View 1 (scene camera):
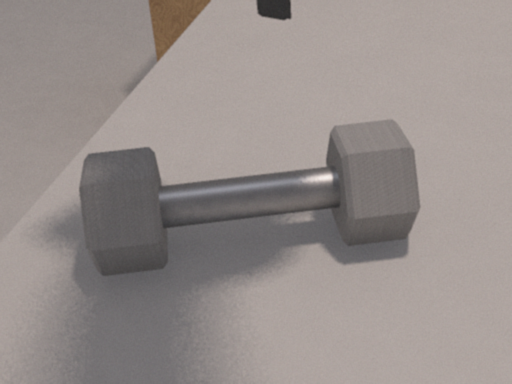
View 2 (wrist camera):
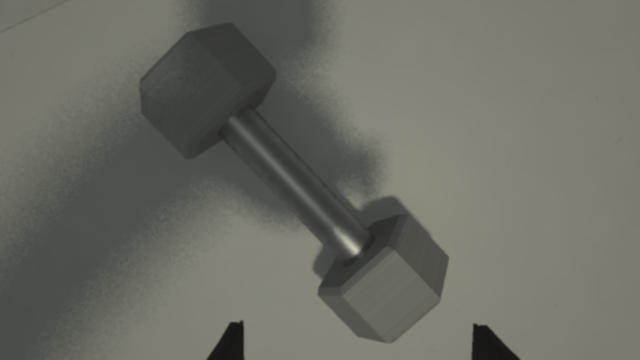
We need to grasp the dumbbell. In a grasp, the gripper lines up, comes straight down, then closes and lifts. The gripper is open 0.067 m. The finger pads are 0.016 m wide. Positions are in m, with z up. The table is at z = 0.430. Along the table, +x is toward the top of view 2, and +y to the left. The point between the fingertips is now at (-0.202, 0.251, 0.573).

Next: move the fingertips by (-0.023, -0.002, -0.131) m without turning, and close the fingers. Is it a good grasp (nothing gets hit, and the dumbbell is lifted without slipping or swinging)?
No

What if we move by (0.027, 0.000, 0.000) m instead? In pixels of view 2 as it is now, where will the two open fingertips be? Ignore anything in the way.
(242, 258) and (475, 260)

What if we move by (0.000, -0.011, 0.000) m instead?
(280, 347) and (508, 349)

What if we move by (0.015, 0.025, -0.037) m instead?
(196, 259) and (372, 260)

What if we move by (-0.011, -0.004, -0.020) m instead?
(266, 347) and (460, 350)

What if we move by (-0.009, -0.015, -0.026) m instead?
(299, 333) and (486, 335)

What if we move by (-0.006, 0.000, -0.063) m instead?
(271, 288) and (422, 289)
